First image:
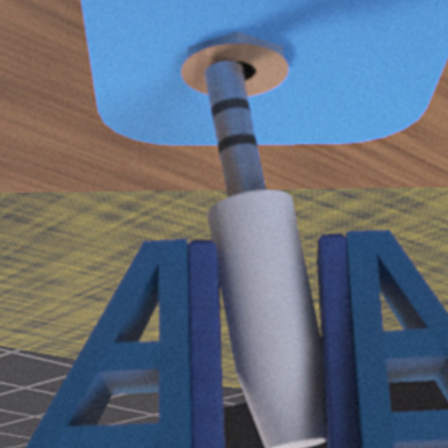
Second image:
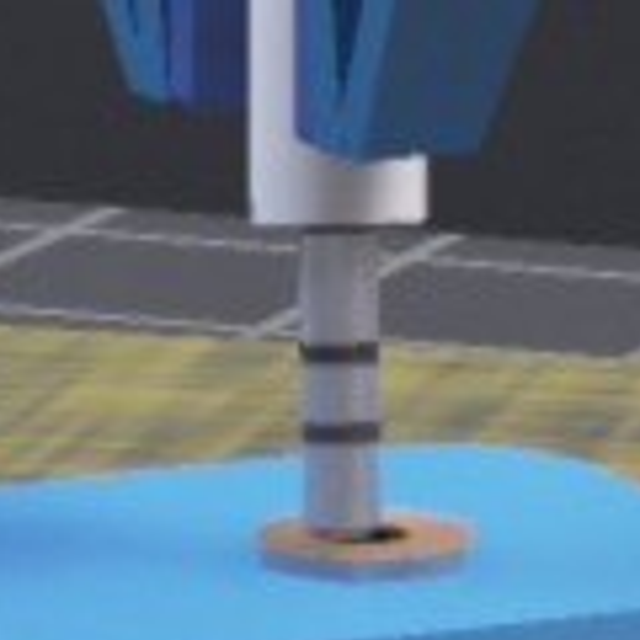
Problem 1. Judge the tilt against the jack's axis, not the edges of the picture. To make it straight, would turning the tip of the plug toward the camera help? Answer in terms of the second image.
No

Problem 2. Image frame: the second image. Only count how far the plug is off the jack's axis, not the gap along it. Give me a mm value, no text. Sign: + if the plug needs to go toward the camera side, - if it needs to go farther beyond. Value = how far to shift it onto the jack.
-2

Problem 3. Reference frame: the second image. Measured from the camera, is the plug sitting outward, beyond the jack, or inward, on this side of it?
Inward

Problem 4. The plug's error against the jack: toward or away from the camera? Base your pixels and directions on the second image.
Toward

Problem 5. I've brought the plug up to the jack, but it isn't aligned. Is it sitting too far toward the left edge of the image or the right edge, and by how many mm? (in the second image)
The left edge, 1 mm

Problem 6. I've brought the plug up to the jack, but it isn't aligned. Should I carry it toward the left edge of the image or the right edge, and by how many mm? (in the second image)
The right edge, 1 mm
